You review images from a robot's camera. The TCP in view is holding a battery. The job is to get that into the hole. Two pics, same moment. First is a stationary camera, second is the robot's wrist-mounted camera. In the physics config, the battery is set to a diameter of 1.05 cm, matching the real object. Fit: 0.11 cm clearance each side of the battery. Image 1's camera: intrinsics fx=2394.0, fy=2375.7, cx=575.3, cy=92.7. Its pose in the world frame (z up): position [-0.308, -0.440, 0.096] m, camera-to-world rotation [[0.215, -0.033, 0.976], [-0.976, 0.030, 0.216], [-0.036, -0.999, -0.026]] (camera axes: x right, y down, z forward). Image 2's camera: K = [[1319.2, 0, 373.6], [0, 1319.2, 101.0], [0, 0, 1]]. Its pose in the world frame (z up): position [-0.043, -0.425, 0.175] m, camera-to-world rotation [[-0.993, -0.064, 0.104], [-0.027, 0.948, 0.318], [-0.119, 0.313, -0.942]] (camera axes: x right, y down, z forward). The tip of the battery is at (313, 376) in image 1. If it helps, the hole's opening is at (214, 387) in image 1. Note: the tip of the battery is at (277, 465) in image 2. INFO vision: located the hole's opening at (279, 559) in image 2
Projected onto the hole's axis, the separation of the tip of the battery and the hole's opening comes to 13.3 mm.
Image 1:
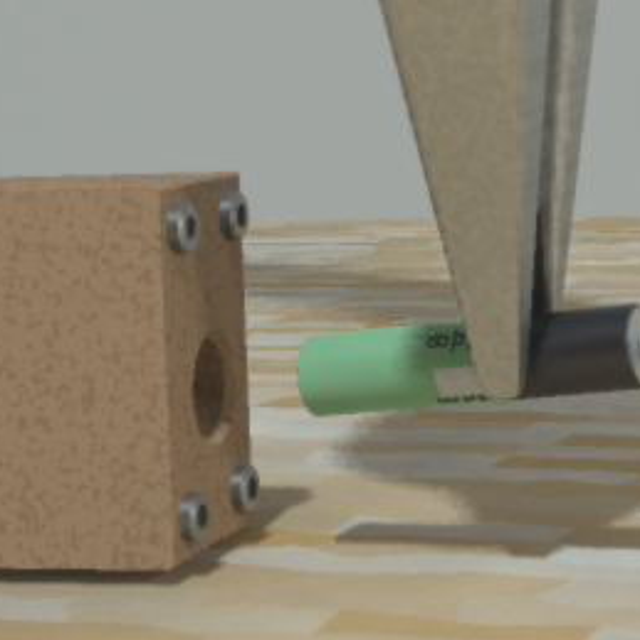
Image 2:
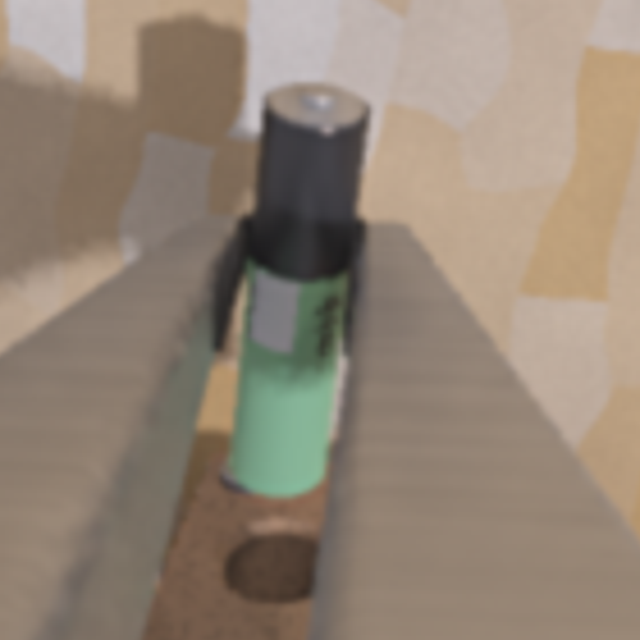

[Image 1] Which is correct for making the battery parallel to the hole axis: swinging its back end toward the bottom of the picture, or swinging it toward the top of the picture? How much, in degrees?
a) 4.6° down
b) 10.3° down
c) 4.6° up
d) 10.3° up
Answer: a
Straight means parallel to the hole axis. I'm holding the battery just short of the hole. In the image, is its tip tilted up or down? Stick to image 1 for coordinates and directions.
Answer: Down
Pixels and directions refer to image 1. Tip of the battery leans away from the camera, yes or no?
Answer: Yes
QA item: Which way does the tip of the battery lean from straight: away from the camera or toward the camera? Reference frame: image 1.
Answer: The tip leans 6.7° away from the camera.
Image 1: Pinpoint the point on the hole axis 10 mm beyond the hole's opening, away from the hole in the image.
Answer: (288, 386)
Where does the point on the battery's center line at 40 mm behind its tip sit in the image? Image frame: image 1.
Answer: (610, 348)
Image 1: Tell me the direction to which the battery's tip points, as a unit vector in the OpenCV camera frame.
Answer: [-0.94, 0.12, 0.32]
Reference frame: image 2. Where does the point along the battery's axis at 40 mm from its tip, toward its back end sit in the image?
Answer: (313, 140)
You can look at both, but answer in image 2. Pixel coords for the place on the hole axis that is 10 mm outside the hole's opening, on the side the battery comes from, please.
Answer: (279, 484)
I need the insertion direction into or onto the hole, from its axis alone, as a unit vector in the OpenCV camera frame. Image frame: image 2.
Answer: [-0.03, 0.95, 0.32]
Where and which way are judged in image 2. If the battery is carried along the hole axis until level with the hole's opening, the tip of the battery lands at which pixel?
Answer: (276, 567)
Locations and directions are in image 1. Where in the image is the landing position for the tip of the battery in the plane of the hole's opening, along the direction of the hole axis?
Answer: (214, 376)
